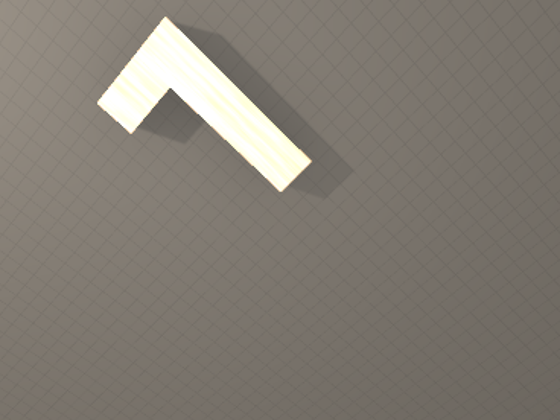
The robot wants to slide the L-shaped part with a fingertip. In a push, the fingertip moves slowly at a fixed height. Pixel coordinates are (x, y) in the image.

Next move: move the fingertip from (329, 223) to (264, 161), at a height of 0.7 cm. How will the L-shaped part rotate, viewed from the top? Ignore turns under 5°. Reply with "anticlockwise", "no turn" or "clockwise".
no turn
